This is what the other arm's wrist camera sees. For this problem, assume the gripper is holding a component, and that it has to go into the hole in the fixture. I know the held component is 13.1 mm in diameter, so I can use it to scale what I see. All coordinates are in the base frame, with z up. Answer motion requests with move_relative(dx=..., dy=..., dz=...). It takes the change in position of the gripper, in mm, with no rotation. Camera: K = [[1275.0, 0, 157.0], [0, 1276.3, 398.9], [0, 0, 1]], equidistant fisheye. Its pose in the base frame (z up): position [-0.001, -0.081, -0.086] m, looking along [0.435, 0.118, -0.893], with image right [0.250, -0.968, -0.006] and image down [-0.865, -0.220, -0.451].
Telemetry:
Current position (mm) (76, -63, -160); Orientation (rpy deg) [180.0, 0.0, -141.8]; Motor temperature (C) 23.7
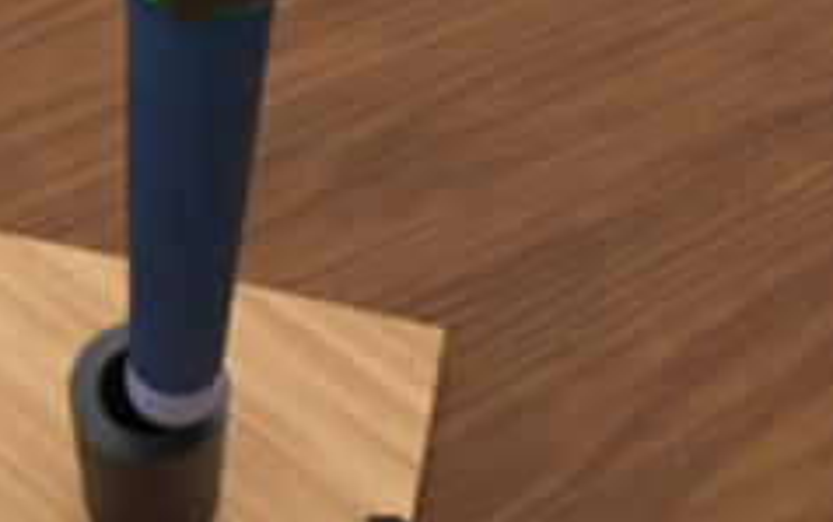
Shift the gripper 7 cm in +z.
move_relative(dx=0, dy=0, dz=70)

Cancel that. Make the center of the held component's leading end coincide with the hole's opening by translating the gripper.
move_relative(dx=1, dy=4, dz=-5)
